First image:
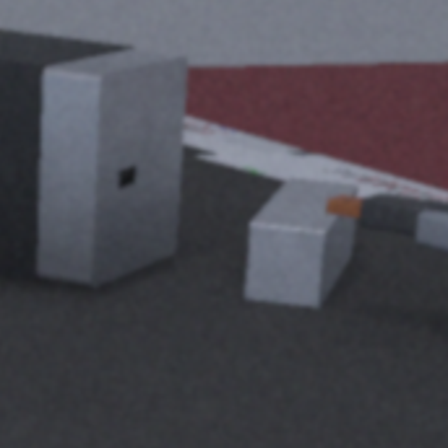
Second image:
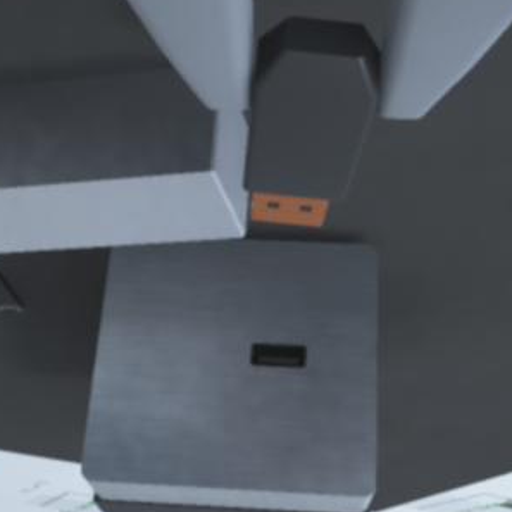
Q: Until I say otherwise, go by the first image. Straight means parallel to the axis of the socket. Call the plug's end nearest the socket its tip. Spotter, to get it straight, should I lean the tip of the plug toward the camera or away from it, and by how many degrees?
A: Toward the camera, 6°

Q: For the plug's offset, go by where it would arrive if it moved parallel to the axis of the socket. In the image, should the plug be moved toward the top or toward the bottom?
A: Bottom

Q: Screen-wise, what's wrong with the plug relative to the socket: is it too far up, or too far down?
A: It's too far up on the screen.

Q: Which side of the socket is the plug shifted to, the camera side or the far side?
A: The camera side, 1.4 mm.

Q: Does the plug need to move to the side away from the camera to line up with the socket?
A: Yes

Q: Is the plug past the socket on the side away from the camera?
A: No
